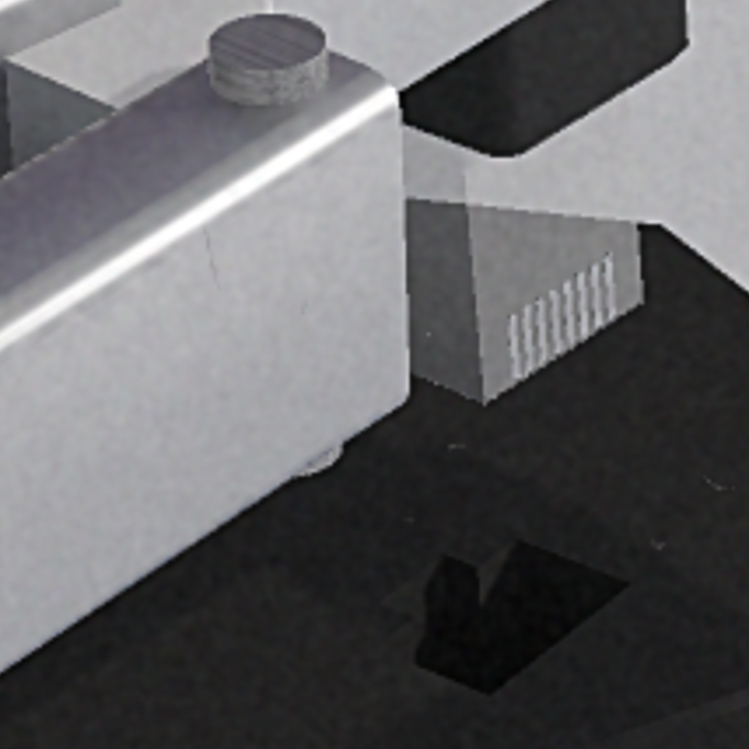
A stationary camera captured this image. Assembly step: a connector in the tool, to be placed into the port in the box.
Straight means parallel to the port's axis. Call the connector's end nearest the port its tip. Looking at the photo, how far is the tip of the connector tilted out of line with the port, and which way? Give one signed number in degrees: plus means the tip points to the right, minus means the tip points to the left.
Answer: 3°
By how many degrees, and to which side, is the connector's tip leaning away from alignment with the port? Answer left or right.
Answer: 3 degrees, right
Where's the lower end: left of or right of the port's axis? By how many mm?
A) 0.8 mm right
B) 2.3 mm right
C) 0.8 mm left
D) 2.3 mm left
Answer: A
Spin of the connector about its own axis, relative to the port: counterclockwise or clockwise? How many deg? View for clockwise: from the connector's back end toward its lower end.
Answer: 6° clockwise
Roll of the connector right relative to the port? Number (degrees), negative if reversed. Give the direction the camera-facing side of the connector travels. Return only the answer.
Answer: -6
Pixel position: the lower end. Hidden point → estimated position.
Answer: (513, 335)
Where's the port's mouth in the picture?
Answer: (503, 615)
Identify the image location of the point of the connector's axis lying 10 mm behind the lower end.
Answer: (498, 158)
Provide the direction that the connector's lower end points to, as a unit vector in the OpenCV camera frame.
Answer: [0.15, 0.87, 0.47]
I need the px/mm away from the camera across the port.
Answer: 11.3
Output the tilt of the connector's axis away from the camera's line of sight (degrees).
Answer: 59
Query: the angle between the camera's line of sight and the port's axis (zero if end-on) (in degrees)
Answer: 56
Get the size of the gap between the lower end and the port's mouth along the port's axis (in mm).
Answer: 16.6
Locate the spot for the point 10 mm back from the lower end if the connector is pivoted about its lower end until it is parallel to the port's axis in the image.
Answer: (509, 159)
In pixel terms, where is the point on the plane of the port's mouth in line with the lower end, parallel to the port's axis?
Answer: (519, 615)
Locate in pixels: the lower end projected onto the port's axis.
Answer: (496, 335)
